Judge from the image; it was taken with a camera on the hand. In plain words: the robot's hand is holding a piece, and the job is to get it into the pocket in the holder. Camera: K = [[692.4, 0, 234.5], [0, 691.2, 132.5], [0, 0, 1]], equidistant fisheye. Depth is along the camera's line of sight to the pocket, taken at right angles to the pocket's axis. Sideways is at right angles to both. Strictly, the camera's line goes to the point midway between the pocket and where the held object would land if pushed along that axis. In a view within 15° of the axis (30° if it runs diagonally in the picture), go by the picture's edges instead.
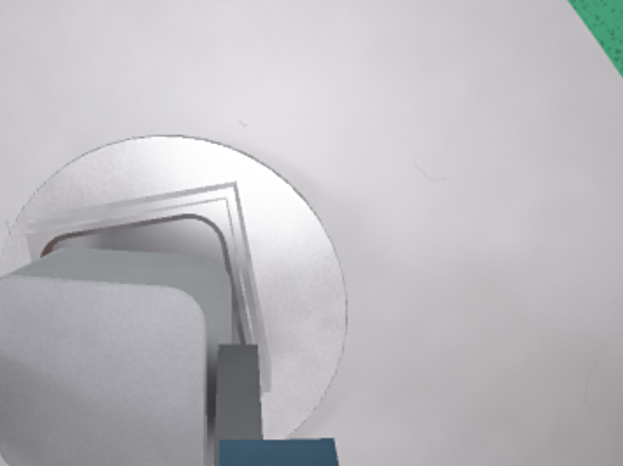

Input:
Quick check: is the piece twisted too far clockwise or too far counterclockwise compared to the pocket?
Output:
clockwise
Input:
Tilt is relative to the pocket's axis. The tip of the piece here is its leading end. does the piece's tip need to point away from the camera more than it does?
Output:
yes
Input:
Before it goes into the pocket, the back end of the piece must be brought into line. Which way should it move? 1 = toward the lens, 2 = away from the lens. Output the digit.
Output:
1
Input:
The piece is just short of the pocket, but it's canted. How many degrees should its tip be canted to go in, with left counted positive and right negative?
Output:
+5°
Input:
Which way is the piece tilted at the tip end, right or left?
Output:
Right
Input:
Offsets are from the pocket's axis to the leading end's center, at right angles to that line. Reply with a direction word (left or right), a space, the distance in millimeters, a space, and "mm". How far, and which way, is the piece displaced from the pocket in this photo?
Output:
right 2.0 mm
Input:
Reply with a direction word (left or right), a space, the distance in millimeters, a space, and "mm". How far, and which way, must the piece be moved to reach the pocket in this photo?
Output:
left 2.0 mm
